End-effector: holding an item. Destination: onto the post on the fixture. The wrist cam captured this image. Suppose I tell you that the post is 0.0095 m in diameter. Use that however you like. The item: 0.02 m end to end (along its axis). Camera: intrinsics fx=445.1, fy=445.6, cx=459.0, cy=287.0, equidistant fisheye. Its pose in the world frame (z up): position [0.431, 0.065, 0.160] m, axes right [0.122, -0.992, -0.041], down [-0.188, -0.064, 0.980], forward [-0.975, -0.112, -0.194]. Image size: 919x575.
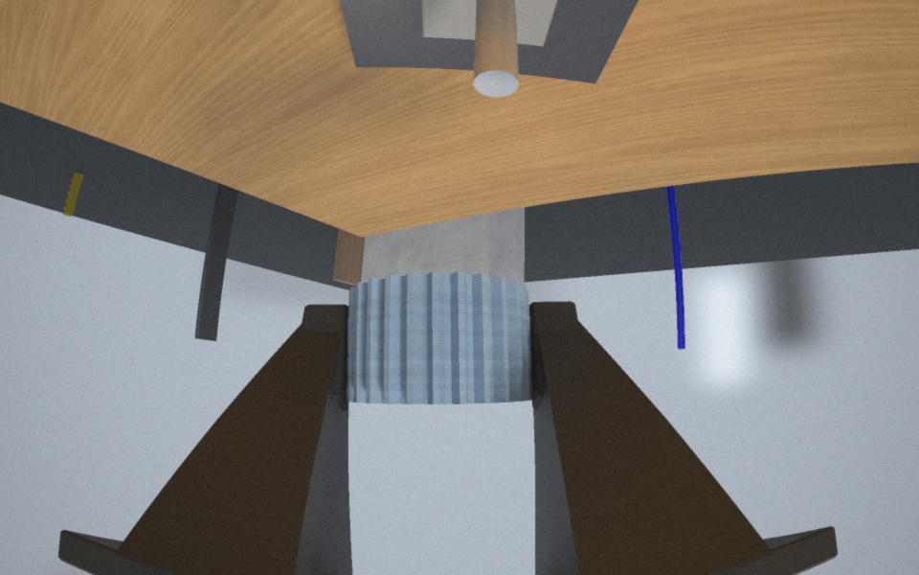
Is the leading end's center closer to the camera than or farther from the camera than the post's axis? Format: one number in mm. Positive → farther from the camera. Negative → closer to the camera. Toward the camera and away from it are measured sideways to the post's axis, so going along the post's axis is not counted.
+6.4
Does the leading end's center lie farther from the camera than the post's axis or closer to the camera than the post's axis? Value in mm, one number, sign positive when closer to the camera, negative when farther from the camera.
-6.4
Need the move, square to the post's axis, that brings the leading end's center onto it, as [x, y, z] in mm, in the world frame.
[7.6, -8.9, 0.0]
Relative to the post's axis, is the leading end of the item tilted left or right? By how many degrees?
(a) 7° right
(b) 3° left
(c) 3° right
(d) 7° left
b
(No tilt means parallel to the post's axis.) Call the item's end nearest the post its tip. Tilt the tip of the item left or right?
Right
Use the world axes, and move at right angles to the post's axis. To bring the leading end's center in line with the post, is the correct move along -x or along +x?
+x
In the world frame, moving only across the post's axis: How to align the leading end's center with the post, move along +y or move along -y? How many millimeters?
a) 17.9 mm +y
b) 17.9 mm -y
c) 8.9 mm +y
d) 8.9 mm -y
d
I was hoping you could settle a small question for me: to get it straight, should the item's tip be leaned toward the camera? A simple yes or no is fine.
Yes
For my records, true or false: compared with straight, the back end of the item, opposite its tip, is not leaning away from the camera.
True
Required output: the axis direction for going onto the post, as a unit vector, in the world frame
[0.00, 0.00, -1.00]
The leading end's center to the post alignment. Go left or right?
right
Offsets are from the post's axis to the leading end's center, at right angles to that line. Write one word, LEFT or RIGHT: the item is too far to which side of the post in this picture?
LEFT
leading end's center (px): (438, 295)
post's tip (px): (496, 84)
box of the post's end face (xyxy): [473, 70, 518, 97]
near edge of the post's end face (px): (497, 70)
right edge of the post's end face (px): (518, 85)
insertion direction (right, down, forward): [0.04, -0.98, 0.19]
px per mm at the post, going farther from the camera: 2.8
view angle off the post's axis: 53°
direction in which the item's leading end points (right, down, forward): [-0.02, -0.97, 0.23]
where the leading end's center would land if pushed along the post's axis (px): (449, 99)
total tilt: 4°
